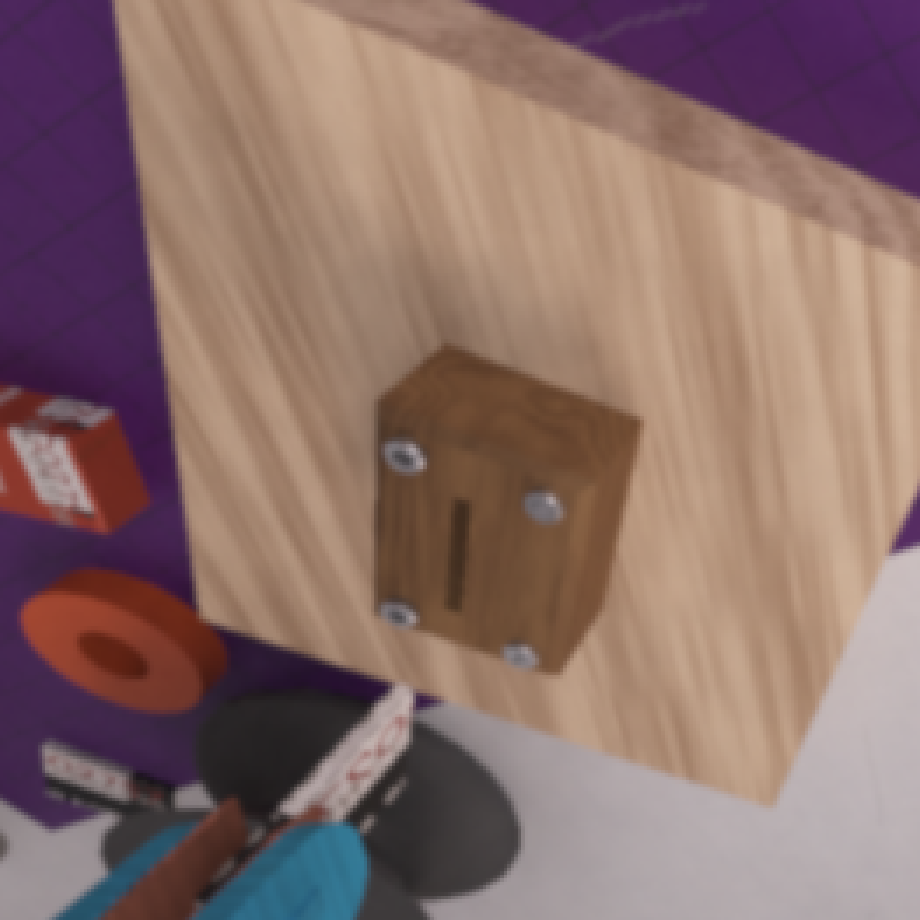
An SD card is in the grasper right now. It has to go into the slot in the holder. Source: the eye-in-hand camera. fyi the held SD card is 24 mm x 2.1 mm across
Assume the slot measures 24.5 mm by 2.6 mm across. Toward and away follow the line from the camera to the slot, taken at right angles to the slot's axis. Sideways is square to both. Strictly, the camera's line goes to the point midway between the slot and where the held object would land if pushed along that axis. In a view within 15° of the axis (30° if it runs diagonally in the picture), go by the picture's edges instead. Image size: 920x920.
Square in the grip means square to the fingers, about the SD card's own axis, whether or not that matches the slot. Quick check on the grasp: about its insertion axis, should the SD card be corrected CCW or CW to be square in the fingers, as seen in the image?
CCW

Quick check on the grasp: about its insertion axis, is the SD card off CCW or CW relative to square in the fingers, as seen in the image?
CW

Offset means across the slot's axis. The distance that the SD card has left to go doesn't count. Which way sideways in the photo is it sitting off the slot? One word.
right

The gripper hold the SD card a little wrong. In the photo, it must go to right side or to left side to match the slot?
Left side

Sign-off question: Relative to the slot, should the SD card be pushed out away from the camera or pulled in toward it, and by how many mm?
In toward the camera, 12 mm

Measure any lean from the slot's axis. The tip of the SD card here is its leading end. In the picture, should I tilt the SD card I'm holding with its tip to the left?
Yes
